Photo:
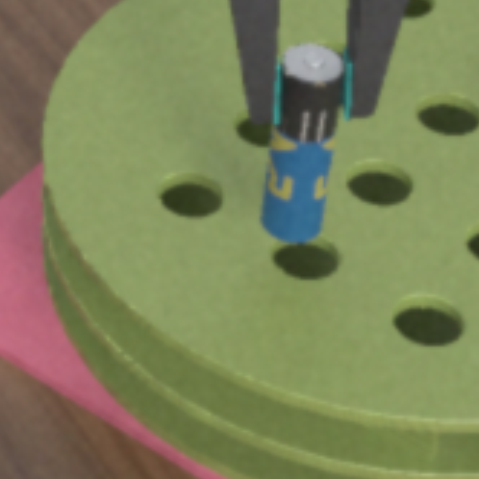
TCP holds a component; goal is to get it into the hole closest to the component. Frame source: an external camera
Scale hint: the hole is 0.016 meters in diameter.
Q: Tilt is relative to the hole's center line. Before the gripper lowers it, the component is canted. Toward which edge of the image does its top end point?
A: Right
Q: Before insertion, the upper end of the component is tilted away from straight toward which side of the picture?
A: Right
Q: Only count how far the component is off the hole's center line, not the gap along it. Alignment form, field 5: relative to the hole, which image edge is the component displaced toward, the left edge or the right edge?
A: Left edge
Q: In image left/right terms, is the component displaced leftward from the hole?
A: Yes
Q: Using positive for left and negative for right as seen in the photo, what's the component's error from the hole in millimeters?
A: +4 mm
